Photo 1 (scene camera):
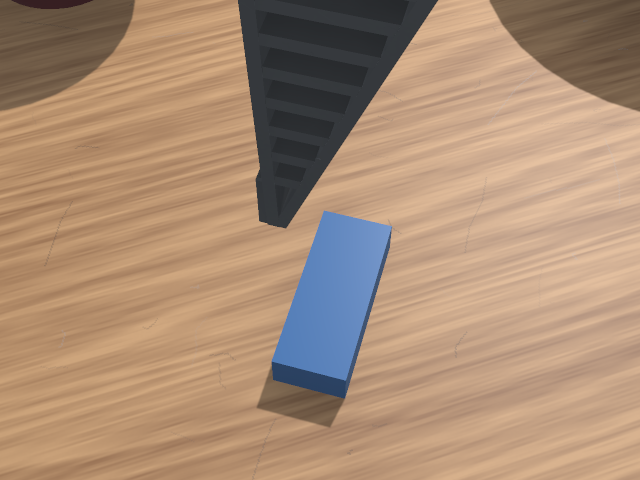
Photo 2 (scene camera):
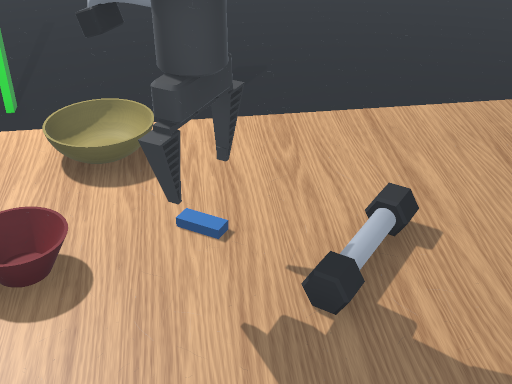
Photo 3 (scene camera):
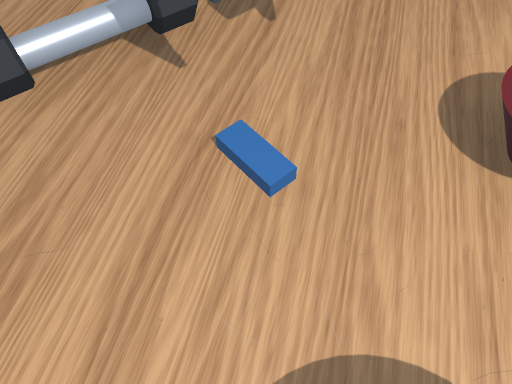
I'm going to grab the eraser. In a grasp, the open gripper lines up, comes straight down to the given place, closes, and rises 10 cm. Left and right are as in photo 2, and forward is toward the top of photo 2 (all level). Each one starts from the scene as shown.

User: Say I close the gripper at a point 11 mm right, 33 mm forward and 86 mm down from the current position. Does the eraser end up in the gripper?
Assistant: Yes

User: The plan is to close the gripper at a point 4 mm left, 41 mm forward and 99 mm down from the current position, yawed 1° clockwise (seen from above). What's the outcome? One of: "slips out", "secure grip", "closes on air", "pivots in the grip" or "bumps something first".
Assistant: bumps something first

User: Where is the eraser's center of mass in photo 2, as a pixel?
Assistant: (202, 223)

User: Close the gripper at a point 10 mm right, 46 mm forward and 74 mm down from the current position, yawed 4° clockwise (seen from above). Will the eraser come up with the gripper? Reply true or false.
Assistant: false

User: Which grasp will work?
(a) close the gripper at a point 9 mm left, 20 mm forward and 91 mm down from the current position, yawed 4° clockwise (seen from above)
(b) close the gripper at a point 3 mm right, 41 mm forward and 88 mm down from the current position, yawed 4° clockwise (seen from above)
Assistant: (b)

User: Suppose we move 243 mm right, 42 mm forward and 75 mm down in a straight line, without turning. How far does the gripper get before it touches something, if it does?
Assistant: About 177 mm

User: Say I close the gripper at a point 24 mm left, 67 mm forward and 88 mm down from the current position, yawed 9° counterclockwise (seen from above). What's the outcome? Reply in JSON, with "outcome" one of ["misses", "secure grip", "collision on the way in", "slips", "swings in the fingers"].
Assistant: {"outcome": "secure grip"}

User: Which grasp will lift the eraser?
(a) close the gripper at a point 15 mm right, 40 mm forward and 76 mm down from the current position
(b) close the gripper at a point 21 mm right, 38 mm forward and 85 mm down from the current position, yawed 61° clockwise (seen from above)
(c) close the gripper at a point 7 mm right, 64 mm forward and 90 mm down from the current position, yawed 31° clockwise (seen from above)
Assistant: (c)

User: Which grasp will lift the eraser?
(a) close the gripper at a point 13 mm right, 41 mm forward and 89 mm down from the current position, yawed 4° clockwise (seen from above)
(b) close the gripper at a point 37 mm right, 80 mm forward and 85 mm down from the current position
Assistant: (a)

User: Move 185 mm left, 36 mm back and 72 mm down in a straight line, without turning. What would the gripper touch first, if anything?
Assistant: The bowl

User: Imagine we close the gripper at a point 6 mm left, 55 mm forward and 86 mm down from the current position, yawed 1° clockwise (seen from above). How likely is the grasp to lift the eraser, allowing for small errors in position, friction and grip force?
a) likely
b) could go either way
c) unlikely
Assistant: a
